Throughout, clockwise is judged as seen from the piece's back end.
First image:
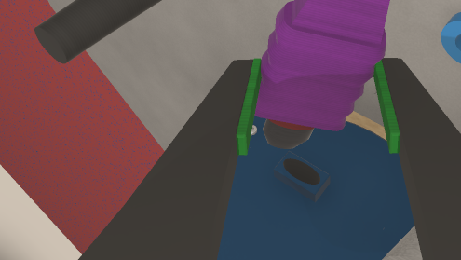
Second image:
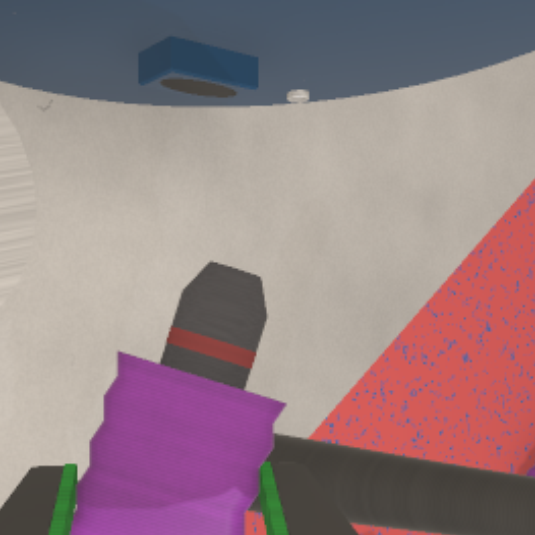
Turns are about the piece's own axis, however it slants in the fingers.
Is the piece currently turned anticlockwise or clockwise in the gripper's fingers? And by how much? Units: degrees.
0 degrees
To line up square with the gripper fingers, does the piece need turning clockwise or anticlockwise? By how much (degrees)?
0 degrees
